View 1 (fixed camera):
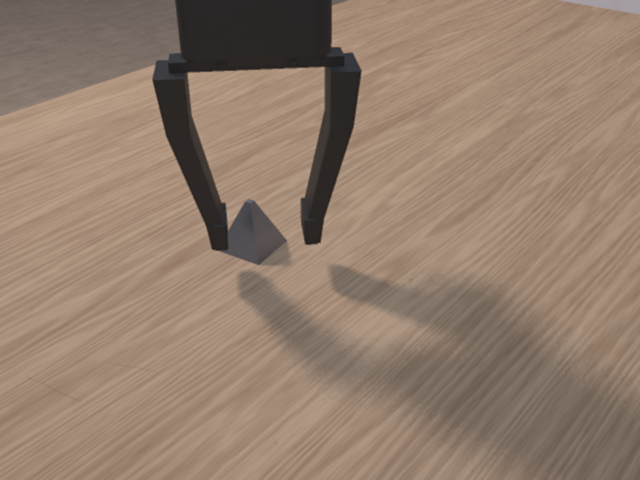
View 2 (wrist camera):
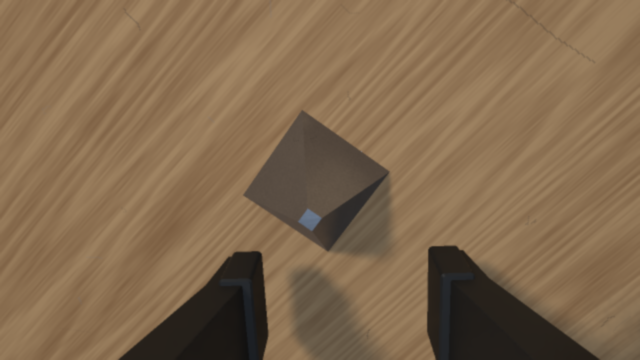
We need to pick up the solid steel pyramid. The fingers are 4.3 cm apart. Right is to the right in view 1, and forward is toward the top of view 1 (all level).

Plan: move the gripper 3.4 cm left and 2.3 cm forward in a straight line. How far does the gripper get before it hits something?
About 2.8 cm
